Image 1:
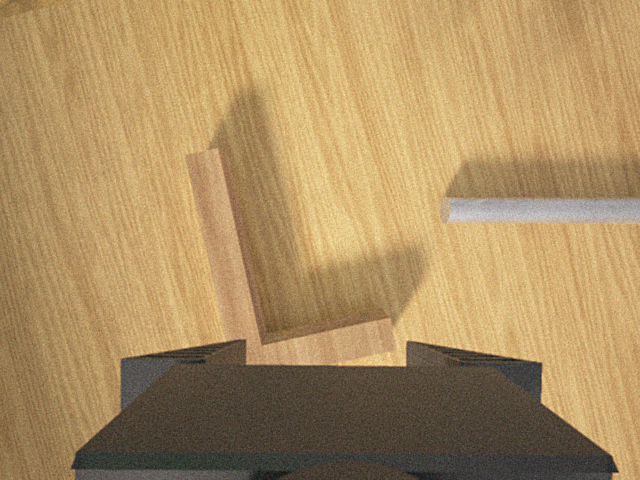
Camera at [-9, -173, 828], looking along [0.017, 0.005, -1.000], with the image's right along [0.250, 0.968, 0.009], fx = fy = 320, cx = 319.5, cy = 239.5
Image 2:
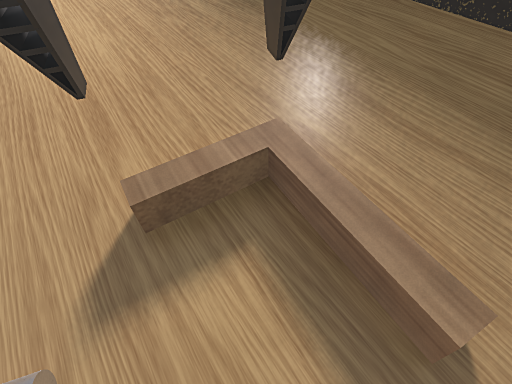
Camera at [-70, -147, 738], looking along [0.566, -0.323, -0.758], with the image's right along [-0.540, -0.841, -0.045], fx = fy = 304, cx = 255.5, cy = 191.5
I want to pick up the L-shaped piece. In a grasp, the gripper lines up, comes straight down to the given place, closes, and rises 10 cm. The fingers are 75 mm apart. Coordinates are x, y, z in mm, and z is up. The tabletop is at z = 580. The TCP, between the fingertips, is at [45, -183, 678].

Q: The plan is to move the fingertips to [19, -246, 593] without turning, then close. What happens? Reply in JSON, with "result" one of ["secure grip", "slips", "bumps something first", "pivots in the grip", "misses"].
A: {"result": "secure grip"}
